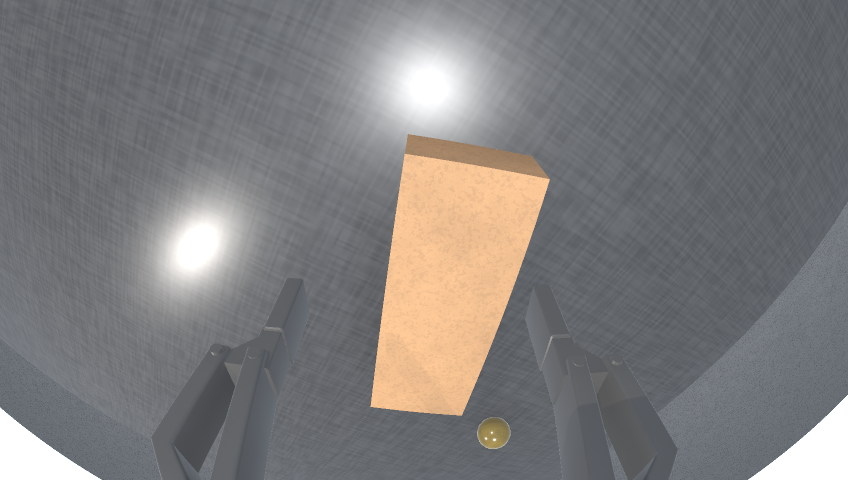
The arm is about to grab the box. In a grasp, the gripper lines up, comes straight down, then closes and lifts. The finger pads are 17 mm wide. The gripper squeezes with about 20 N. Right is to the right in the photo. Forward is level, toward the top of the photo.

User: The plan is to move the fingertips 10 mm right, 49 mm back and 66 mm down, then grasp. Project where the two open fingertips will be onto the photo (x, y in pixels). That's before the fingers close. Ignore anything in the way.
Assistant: (360, 292) and (510, 295)

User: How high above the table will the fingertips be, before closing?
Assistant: 12 mm

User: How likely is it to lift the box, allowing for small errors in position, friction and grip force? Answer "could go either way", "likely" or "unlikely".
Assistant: likely
